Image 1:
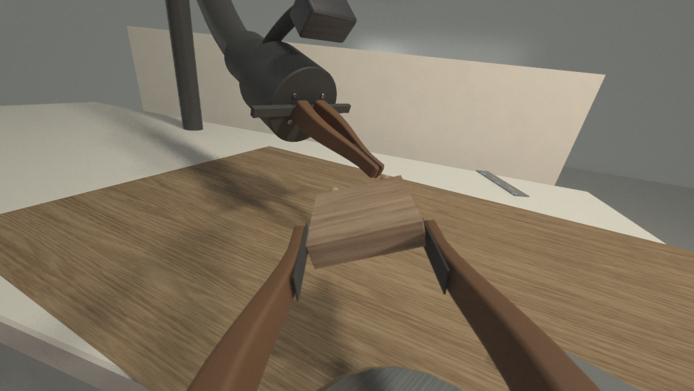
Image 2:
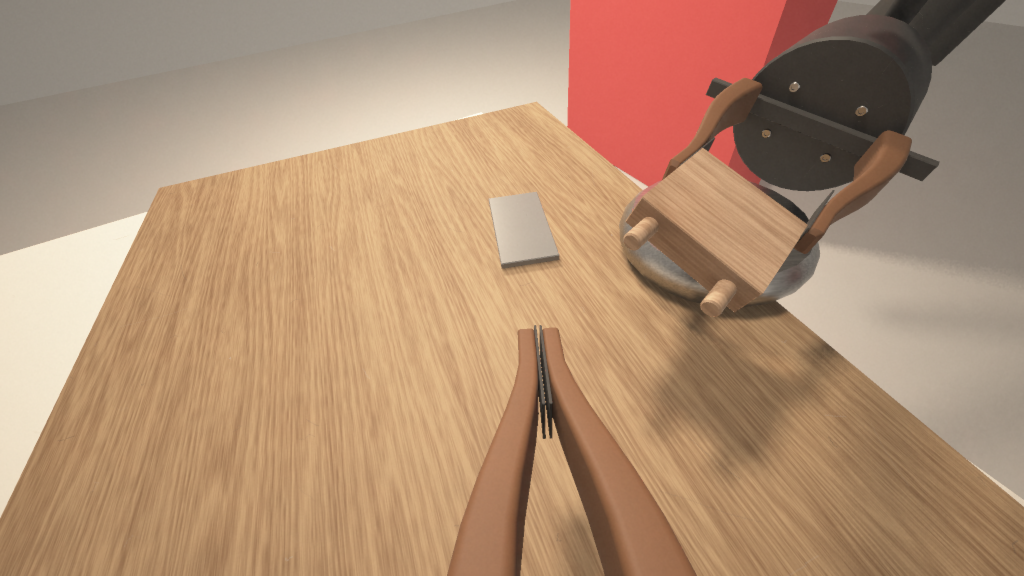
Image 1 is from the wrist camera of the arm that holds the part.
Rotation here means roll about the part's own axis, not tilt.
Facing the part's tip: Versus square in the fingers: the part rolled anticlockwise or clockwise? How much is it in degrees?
11.6 degrees clockwise
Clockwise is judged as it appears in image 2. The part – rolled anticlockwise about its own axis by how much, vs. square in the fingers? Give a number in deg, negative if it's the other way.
-11.6
